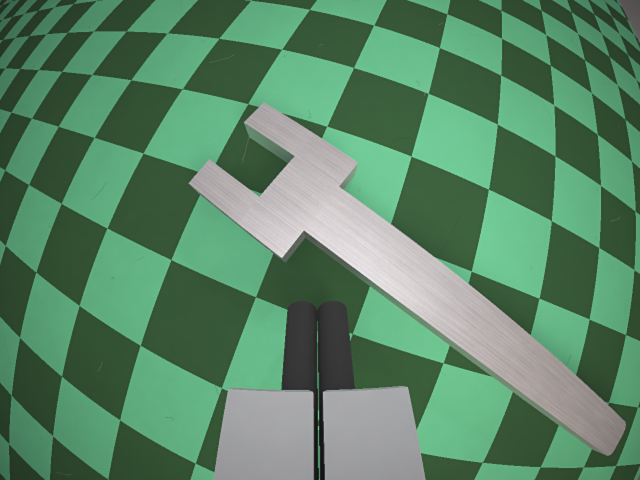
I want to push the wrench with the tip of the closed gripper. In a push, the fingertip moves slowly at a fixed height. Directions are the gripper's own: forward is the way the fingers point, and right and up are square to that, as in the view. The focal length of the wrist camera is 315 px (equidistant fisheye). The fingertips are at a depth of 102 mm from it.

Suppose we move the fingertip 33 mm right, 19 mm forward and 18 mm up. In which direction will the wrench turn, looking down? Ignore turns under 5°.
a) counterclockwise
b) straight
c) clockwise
c

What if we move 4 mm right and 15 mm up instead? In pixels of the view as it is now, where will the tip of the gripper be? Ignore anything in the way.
[329, 278]
